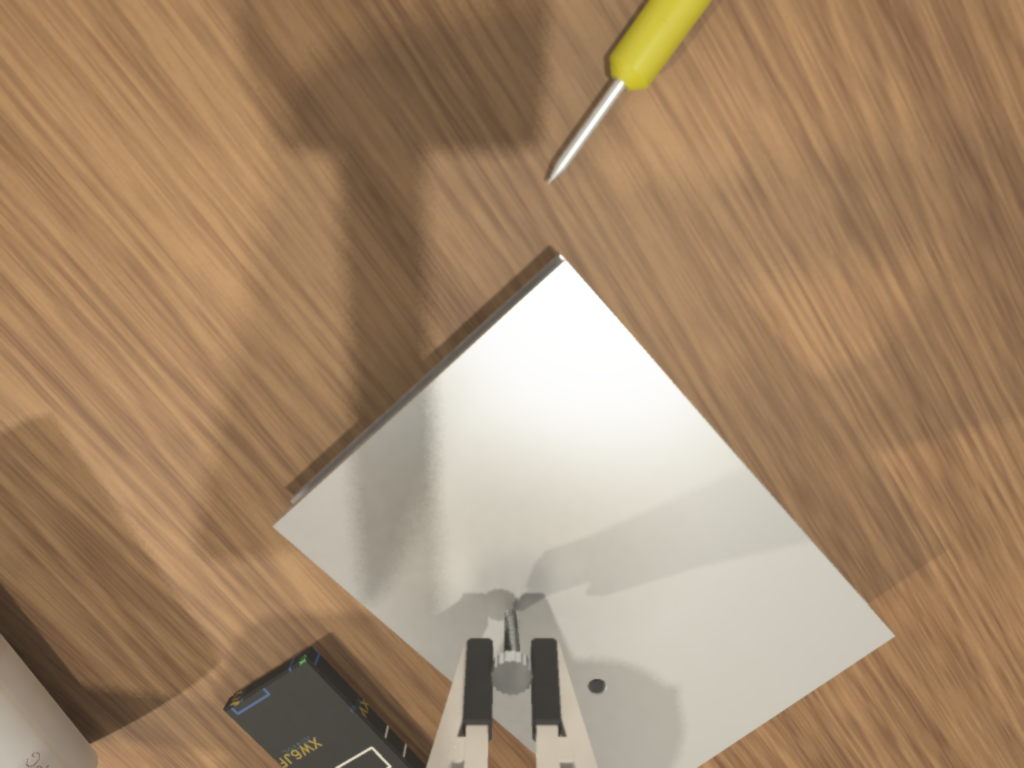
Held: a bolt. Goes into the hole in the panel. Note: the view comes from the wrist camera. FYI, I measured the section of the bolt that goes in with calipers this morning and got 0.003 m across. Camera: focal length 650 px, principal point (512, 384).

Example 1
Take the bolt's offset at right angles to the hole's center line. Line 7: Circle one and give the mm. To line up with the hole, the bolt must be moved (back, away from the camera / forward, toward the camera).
Back, away from the camera, 20.0 mm
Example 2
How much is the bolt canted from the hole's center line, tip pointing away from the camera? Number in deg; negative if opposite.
0
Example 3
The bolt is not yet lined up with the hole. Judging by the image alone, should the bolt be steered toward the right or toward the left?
Toward the right
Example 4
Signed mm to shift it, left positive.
-15.4 mm
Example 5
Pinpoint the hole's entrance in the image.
(597, 686)
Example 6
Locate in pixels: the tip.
(511, 614)
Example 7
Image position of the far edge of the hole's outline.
(597, 694)
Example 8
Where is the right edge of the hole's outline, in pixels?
(606, 686)
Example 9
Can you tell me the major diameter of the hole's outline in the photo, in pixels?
18
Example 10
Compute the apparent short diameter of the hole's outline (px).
14
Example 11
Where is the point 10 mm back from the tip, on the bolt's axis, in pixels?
(511, 650)
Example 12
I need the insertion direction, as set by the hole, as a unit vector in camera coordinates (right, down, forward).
[0.00, -0.30, 0.95]
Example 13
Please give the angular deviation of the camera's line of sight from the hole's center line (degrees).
43
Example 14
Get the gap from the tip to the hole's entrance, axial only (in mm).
1.4
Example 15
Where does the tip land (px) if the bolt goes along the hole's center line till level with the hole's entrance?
(511, 609)
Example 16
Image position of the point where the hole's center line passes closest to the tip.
(598, 692)
